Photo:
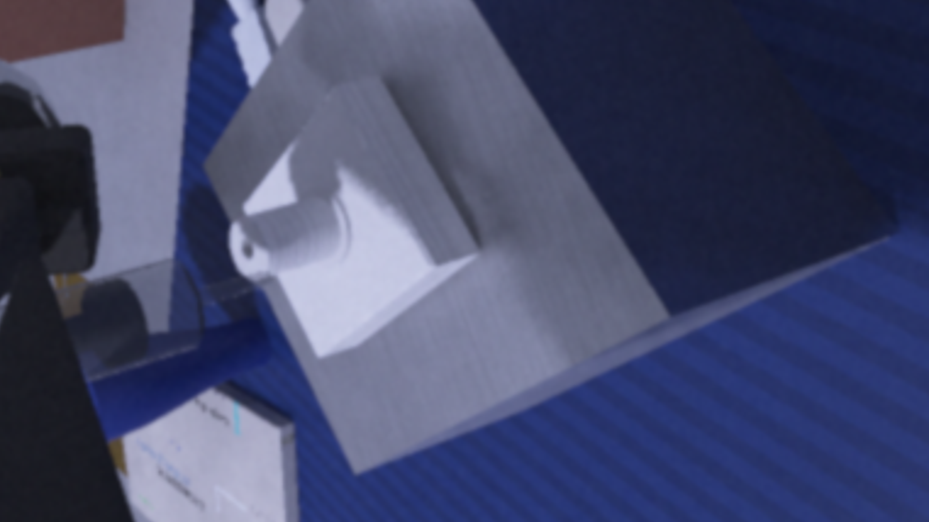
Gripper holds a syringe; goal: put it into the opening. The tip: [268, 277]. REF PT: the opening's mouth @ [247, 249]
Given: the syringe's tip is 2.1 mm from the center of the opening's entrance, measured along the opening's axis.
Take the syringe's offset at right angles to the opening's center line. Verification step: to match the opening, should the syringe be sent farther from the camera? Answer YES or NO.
YES

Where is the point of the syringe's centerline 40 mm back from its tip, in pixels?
[88, 330]

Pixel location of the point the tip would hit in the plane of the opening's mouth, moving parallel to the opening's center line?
[277, 274]

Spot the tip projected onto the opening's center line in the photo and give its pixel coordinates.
[238, 251]
